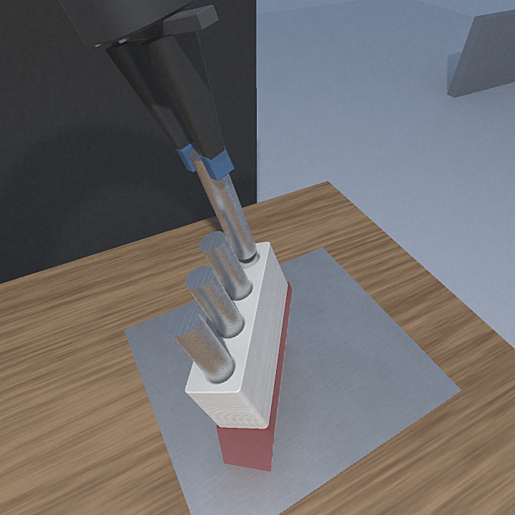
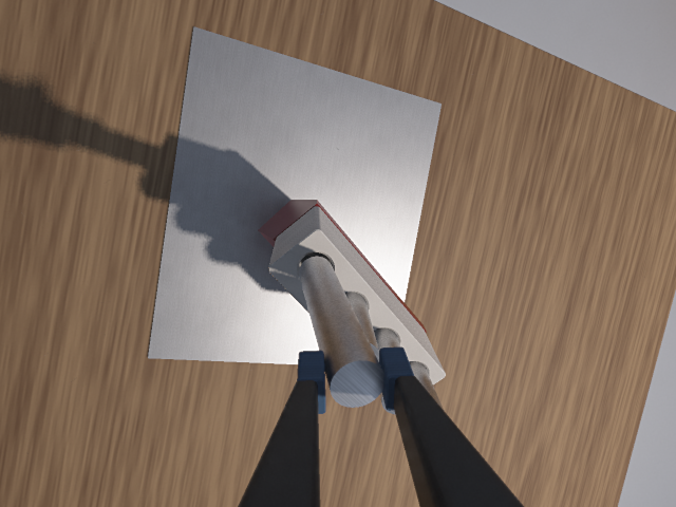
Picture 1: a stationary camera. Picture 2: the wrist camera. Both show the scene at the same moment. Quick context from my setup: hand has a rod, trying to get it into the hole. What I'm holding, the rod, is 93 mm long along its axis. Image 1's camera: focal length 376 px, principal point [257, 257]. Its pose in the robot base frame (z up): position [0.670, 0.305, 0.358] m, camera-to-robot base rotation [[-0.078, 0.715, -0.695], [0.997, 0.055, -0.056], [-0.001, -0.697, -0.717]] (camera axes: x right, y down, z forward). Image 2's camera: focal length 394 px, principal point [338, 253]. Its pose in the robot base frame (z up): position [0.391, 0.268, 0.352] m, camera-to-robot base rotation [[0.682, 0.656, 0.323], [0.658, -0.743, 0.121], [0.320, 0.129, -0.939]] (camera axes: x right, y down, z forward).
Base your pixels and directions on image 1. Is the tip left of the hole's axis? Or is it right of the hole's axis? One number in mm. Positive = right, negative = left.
+1.4
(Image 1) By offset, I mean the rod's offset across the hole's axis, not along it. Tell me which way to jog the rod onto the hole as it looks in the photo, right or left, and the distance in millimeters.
Left, 1.4 millimeters
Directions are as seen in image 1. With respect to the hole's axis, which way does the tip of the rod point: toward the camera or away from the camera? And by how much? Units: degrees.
8° away
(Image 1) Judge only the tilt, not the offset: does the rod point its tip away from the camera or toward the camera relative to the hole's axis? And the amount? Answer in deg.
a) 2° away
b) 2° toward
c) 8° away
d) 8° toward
c
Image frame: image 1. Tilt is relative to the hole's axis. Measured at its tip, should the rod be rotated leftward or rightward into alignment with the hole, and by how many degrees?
Rightward, 3°
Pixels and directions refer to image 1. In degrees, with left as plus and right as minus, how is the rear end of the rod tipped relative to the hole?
-3°
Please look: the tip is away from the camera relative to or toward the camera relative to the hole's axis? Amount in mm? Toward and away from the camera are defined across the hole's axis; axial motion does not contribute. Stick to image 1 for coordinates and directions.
0.5 mm away
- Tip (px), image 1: [245, 250]
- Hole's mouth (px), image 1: [247, 258]
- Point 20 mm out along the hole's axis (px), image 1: [238, 240]
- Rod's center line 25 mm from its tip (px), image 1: [236, 228]
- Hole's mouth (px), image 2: [315, 269]
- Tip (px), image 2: [315, 272]
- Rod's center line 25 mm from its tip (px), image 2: [323, 292]
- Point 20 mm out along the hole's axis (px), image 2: [316, 284]
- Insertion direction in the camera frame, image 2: [-0.06, -0.35, 0.93]
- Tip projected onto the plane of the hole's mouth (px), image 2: [315, 266]
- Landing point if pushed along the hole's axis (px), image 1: [248, 257]
